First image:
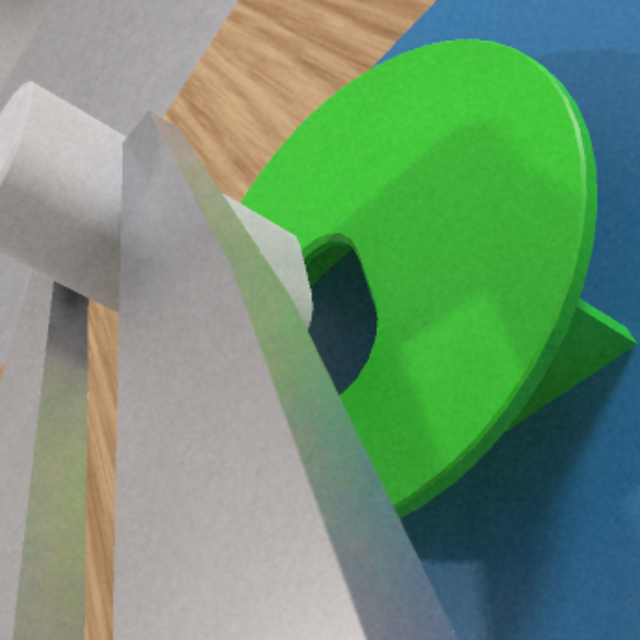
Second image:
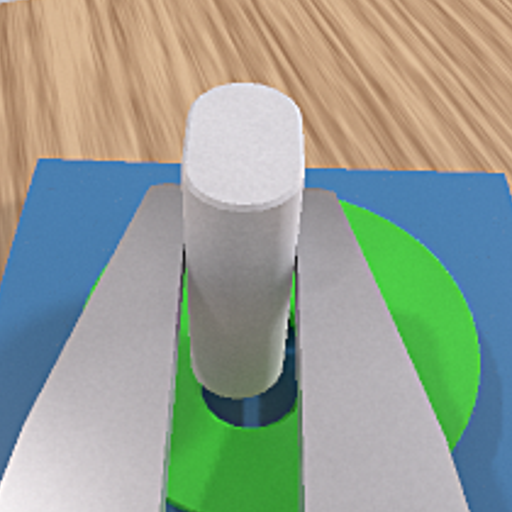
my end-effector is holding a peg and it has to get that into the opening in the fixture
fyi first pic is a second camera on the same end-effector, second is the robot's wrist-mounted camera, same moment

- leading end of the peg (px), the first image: (272, 304)
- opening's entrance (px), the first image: (319, 315)
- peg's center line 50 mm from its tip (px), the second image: (243, 153)
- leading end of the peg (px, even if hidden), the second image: (237, 336)
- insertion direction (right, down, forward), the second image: [-0.03, 0.75, 0.66]
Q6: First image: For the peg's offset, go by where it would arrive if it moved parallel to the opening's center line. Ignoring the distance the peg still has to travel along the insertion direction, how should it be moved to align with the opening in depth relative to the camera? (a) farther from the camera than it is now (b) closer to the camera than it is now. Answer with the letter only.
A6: b
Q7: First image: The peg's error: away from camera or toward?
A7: Away from the camera.
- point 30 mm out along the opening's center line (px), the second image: (255, 273)
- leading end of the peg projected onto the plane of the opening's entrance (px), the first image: (307, 323)
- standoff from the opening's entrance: 8 mm
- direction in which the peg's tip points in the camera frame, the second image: [-0.03, 0.77, 0.64]
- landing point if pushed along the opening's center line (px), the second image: (237, 356)
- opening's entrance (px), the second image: (250, 358)
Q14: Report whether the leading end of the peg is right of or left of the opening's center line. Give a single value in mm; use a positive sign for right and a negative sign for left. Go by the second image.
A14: -3
